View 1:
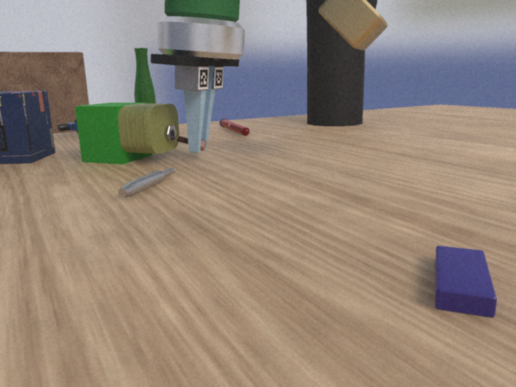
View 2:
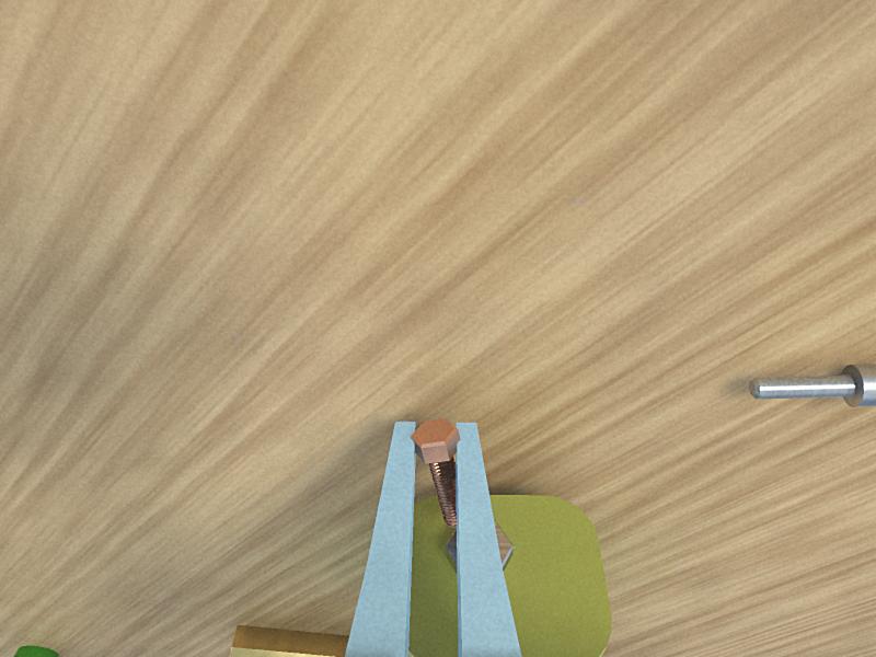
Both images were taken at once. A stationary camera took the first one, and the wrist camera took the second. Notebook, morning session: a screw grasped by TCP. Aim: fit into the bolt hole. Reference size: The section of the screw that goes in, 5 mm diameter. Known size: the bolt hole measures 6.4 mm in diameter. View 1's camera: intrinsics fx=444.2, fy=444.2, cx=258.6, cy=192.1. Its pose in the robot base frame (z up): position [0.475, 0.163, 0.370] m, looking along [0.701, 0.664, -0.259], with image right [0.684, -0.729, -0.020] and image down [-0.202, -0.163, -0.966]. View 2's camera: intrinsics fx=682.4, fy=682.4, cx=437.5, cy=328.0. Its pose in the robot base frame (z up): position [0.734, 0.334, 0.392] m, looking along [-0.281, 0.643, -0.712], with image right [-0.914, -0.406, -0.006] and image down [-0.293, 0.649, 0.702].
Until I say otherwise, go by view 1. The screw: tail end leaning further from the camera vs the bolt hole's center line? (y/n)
yes
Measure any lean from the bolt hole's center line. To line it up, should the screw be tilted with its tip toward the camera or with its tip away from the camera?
Tilt it 15° with its tip away from the camera.
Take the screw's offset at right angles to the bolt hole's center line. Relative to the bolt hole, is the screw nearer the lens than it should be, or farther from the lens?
Farther
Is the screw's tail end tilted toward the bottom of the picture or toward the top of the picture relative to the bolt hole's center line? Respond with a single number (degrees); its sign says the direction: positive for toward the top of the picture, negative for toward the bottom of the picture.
-13
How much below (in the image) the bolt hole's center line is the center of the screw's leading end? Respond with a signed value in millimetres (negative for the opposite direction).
4
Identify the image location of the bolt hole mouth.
(172, 133)
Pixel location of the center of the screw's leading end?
(177, 138)
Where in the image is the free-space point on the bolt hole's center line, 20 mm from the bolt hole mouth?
(195, 133)
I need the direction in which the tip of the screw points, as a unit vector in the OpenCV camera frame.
[-0.96, -0.27, 0.05]
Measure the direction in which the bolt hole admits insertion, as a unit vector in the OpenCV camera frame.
[-0.94, -0.07, 0.33]
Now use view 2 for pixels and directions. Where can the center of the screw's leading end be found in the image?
(456, 519)
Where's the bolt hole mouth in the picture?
(479, 545)
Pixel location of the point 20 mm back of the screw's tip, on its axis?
(436, 440)
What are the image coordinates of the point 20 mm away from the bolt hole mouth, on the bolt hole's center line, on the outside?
(485, 489)
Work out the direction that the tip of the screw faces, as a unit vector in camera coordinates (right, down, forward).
[0.20, 0.86, 0.47]
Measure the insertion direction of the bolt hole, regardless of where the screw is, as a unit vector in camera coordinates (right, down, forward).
[-0.01, 0.71, 0.70]
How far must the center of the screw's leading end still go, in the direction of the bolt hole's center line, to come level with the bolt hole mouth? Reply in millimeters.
2 mm
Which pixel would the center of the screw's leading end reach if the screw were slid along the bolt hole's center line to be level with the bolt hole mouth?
(456, 523)
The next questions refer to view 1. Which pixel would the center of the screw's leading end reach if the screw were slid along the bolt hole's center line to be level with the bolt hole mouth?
(175, 138)
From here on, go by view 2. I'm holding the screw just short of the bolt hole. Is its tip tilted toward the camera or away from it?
Toward the camera.
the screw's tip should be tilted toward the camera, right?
no
